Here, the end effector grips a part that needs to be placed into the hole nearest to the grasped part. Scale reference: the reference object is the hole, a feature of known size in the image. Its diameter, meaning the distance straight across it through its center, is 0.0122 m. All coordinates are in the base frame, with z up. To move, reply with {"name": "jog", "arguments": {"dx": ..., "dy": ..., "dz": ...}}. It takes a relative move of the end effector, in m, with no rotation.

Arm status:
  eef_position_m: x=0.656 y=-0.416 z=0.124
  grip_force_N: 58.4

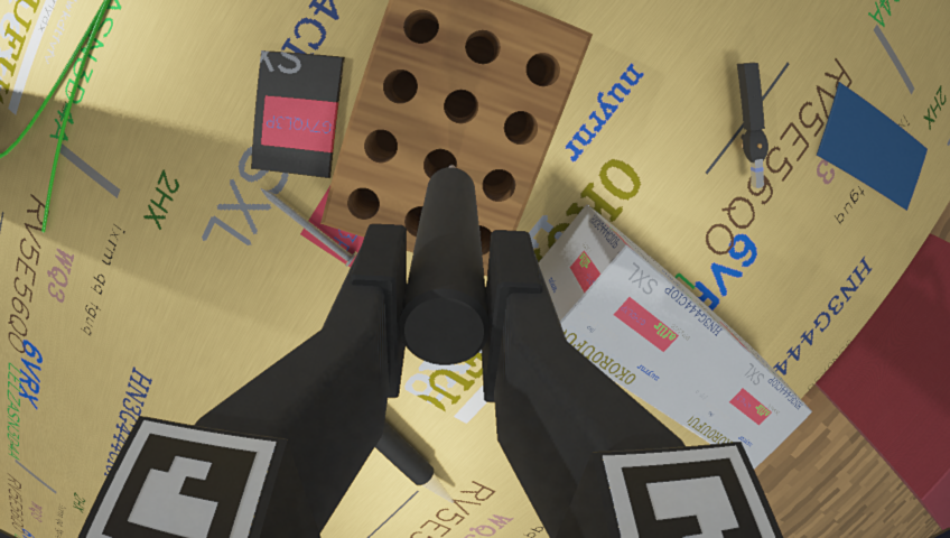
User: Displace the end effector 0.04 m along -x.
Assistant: {"name": "jog", "arguments": {"dx": -0.040, "dy": 0.000, "dz": 0.000}}
